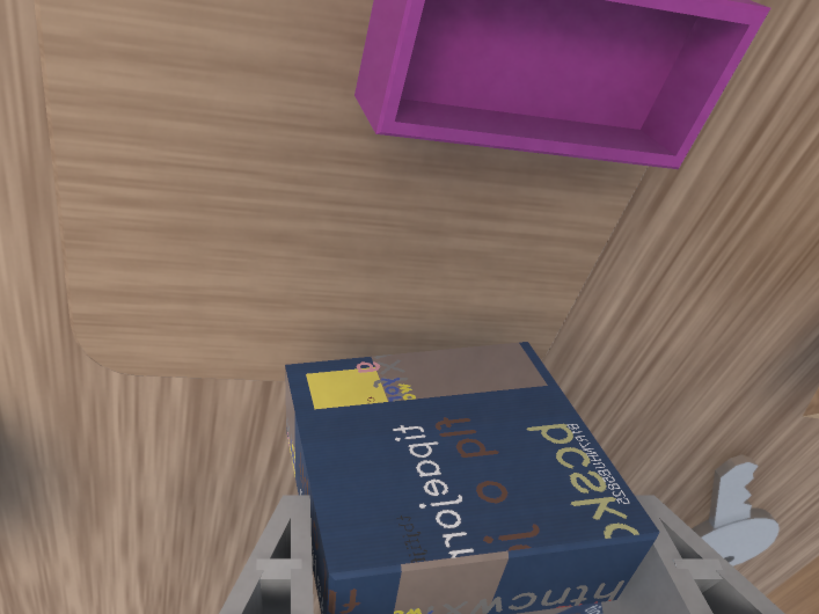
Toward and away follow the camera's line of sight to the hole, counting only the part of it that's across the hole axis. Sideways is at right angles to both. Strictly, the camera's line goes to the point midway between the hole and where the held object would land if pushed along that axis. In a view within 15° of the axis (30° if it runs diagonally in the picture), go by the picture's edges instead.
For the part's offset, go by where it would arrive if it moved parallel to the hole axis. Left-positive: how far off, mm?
35.5 mm
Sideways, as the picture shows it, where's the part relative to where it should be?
Too far left
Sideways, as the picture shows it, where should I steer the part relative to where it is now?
Further right
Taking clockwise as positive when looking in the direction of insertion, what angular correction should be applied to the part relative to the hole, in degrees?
9.1°
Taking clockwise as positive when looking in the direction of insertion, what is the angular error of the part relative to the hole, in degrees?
-9.1°
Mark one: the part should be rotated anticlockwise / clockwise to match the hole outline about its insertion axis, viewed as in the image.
clockwise
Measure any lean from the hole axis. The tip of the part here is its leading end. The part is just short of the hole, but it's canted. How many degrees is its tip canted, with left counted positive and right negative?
+1.9°
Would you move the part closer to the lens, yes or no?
Yes
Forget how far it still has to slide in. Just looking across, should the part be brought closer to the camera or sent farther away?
closer
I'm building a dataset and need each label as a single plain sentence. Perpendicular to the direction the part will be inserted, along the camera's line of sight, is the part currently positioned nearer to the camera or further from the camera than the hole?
It is positioned further from the camera.
